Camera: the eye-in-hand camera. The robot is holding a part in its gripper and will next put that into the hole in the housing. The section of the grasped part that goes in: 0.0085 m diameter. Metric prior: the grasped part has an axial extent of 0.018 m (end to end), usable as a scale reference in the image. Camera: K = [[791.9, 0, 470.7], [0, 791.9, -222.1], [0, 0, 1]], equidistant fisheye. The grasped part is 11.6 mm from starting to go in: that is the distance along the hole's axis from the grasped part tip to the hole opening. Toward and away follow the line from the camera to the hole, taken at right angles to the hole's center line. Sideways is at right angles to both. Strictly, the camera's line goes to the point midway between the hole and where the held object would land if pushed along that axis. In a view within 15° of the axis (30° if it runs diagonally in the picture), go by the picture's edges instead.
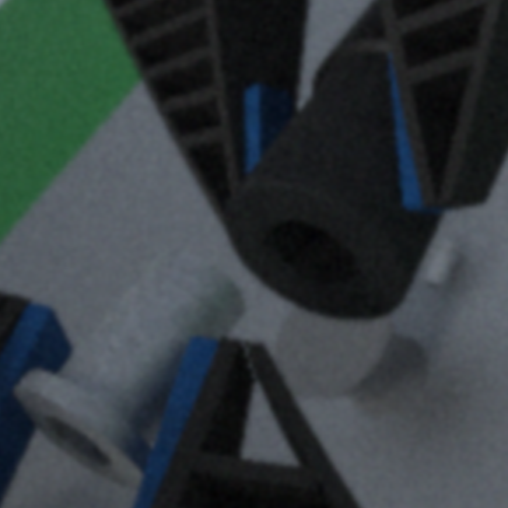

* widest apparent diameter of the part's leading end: 102 px
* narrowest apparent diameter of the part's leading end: 46 px
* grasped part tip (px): [201, 285]

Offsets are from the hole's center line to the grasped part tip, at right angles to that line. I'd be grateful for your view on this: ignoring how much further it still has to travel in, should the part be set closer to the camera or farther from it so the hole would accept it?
farther

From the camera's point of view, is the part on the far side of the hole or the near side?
The near side
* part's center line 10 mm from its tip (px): [137, 367]
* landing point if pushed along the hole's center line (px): [264, 203]
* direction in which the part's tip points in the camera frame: [0.27, -0.22, 0.94]
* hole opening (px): [310, 258]
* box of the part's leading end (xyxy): [158, 249, 245, 319]
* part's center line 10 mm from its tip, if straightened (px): [137, 367]

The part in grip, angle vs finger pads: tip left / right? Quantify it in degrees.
15° right
